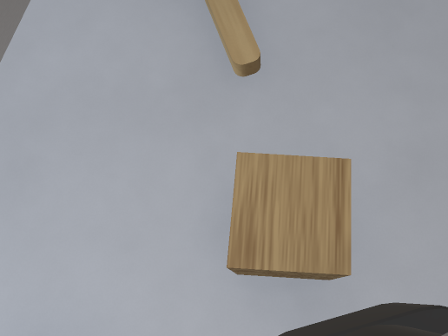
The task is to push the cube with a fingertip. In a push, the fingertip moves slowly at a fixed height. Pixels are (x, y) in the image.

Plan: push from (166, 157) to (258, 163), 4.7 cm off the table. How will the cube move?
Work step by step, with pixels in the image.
In the image, it goes mostly right.
The center of mass is at (288, 222). Projected to the push's height, it's at (290, 213).
The push's line passes above the center of mass.
Pushing right, above the center of mass, turns it clockwise.
Answer: It slides, and turns clockwise by about 15° (seen from above).
